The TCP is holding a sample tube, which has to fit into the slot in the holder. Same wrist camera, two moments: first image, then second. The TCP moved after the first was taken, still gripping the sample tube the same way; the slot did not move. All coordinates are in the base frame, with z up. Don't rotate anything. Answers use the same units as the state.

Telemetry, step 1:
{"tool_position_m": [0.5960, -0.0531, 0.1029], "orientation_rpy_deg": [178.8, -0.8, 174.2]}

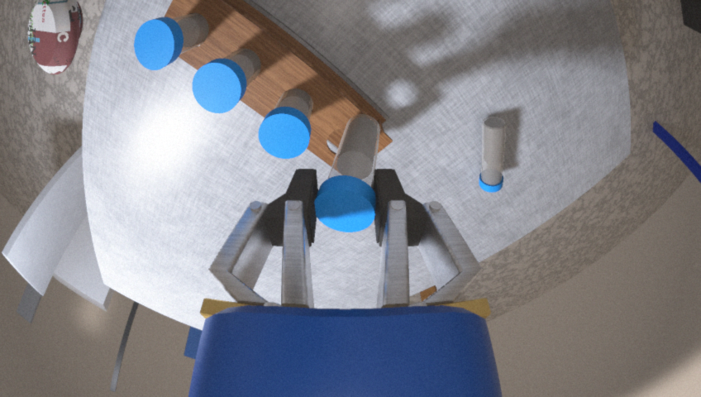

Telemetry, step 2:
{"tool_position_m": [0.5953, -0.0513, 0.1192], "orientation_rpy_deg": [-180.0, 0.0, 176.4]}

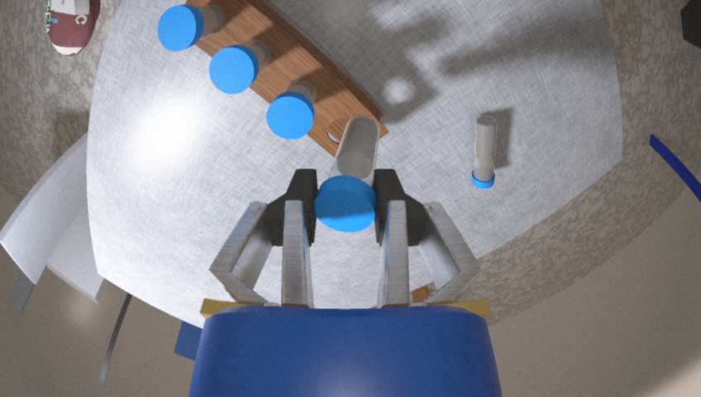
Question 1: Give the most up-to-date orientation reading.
[-180.0, 0.0, 176.4]
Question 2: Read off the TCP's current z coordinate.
0.1192 m
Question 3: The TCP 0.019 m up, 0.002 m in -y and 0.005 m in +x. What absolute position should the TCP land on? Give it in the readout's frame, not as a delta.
[0.6003, -0.0533, 0.1382]
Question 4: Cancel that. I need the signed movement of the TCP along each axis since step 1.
[-0.0007, 0.0018, 0.0163]
